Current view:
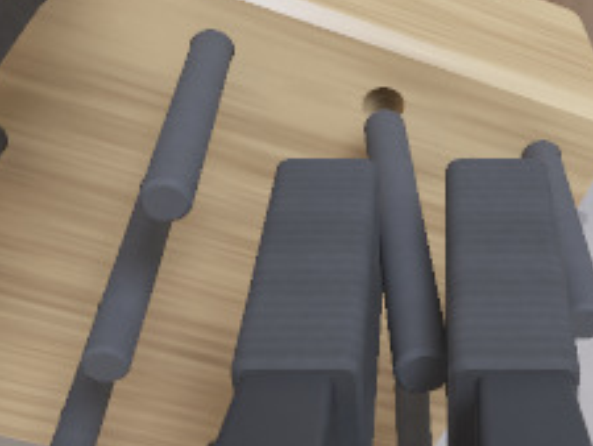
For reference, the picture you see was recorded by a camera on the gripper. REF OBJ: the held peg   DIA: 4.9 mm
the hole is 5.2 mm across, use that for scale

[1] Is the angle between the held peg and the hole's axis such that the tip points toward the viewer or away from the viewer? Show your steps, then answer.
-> Tip at (384, 125)
30 mm back along its center line: (410, 291)
If it were straight, that would be at (388, 305)
The difference has a component of 12.8 px toward the viewer
At about 8.38 px/mm, that's 12.8 / 8.38 = 1.5 mm
Its back end leans asin(1.5 / 30) = 3° that way, so its tip points away from the viewer
So: away

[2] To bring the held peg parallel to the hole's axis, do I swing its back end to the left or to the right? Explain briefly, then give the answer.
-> Tip at (384, 125)
30 mm back along its center line: (410, 291)
If it were straight, that would be at (388, 305)
The difference has a component of 22.4 px to the right
At about 11.01 px/mm, that's 22.4 / 11.01 = 2.0 mm
Its back end leans asin(2.0 / 30) = 4° that way, so its tip points to the left
So: left
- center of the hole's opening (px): (383, 105)
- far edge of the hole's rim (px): (383, 123)
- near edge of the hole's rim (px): (382, 87)
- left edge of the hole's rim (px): (361, 106)
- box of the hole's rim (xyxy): [361, 87, 404, 123]
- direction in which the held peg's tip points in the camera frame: [-0.13, -0.41, 0.90]
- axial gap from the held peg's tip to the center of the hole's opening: 3.5 mm
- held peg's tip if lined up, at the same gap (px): (383, 121)
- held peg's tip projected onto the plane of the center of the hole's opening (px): (383, 110)
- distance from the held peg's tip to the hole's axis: 0.7 mm
